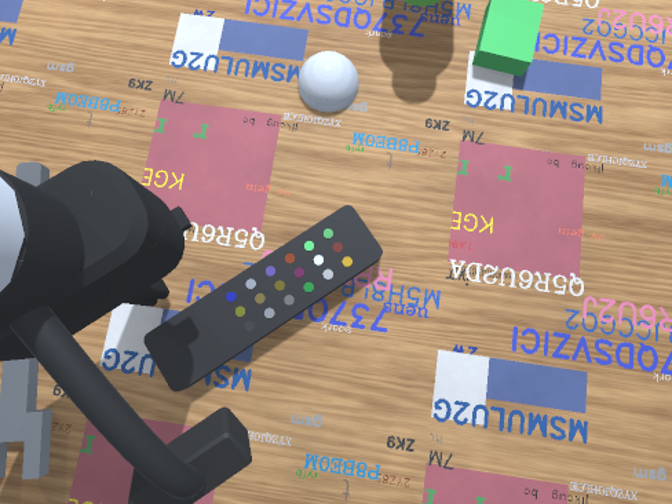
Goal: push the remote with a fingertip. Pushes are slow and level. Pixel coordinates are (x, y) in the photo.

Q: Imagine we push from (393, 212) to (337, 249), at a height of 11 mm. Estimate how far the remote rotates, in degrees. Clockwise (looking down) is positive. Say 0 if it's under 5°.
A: 0

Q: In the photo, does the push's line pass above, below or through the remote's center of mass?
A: Through it

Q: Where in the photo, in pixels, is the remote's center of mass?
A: (267, 296)

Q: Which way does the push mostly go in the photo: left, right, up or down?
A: left
